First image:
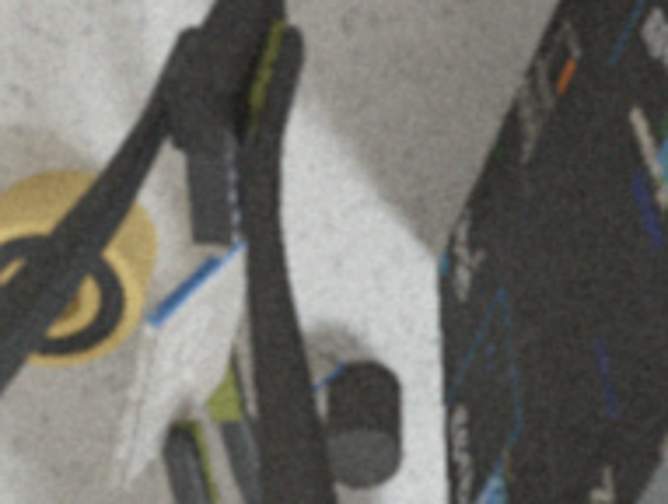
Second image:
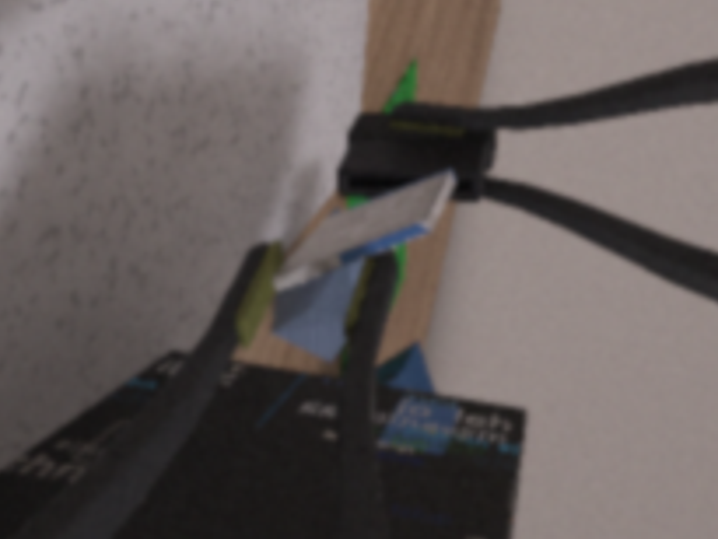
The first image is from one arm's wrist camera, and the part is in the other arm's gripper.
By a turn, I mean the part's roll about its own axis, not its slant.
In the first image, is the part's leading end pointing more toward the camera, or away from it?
Toward
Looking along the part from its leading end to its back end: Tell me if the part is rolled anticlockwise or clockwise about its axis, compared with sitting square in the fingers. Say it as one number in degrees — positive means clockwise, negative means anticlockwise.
23
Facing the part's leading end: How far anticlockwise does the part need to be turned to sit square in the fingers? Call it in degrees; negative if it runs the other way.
23
